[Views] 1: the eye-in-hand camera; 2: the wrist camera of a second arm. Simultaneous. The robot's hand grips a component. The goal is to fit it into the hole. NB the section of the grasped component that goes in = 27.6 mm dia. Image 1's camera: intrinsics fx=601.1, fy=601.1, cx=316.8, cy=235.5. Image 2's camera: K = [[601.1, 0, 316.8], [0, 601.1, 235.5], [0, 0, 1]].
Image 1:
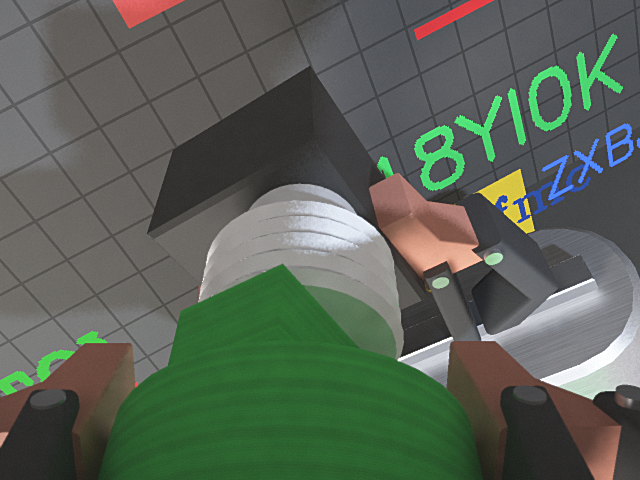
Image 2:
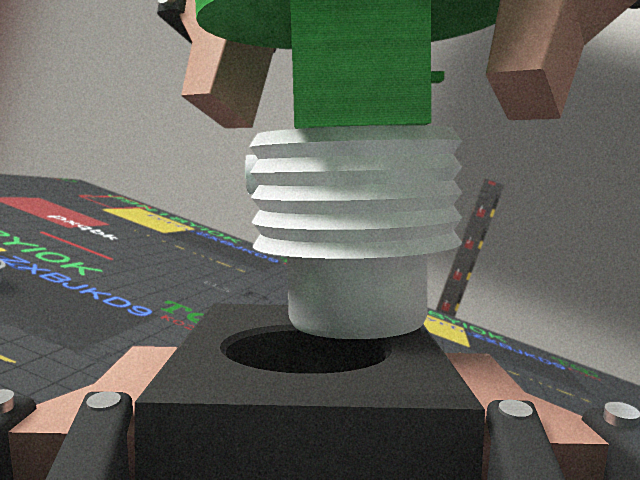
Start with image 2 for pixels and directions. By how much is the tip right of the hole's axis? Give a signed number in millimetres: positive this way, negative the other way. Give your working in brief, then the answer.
Tip at [357, 320], hole at [306, 345]
Gap along the axis ≈ 0.8 mm
Pushed straight in, it lands at [357, 324]
Its miss has a component of 50.6 px right
Scale that way ≈ 5.33 px/mm
Offset = 50.6 / 5.33 = 9.5 mm
Final answer: 9.5

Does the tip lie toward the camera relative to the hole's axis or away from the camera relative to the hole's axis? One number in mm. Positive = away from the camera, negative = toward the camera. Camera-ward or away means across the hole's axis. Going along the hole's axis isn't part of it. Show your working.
Image 2: tip at [357, 320], hole at [306, 345]
Image 1: tip at [302, 228], hole at [302, 284]
Let g be the gap along the axis, d the offset away from image 2's camera, and s the offset to the right in image 2
s ≈ 9.5 mm
In image 2 it looks 5.1 mm out along the axis: 0.96 g + 0.28 d - 0.01 s = 5.1
In image 1 it looks -13.1 mm out along the axis: 0.68 g - 0.63 d - 0.37 s = -13.1
Solving: g = 0.7 mm, d = 16.0 mm
Final answer: 16.0

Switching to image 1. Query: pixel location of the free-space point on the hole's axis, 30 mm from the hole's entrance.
[303, 378]

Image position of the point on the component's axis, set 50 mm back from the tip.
[295, 413]

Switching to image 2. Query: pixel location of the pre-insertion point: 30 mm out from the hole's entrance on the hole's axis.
[309, 172]

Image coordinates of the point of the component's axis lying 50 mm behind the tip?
[352, 64]

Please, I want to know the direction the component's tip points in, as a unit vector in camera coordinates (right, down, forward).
[0.03, 0.99, 0.12]

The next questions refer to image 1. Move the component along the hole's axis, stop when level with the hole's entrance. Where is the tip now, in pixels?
[302, 226]

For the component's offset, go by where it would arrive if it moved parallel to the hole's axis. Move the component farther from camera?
Yes

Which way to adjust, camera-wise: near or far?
Far.
